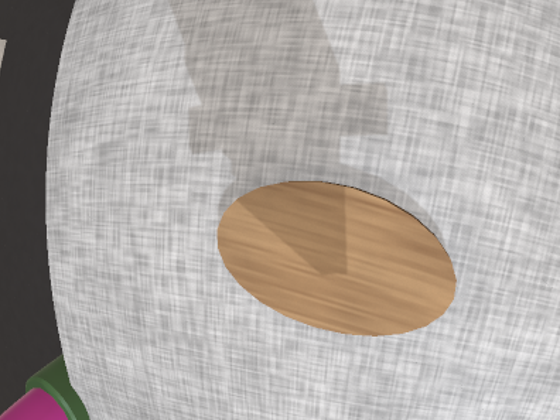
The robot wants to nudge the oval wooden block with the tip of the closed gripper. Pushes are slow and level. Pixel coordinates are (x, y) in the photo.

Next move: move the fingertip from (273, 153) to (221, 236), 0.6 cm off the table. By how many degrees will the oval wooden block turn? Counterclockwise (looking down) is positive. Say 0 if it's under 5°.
23
